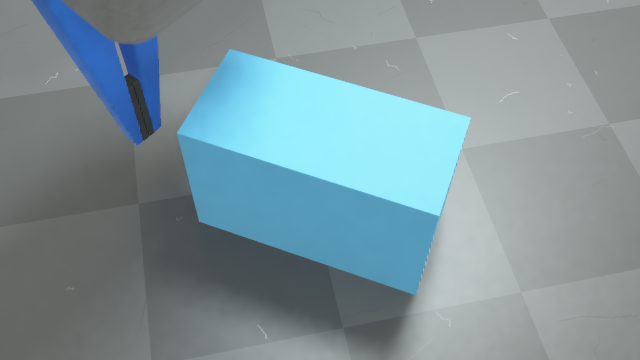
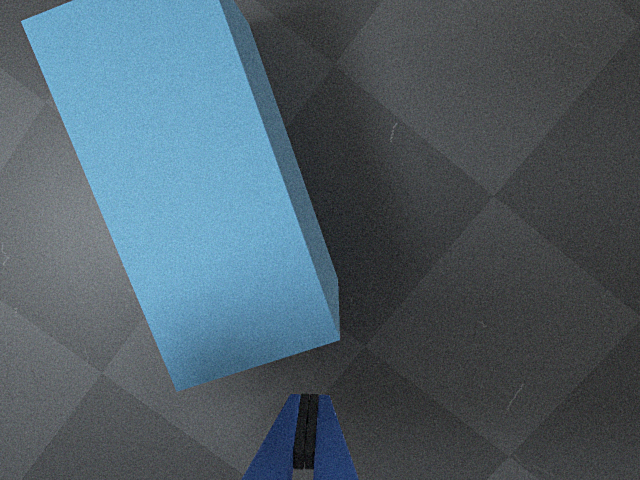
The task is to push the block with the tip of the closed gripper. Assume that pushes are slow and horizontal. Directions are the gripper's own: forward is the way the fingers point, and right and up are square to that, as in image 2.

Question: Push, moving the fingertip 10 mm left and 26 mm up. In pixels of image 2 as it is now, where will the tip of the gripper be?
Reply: [266, 298]

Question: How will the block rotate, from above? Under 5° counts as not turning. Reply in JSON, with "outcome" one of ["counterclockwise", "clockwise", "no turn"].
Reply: {"outcome": "no turn"}
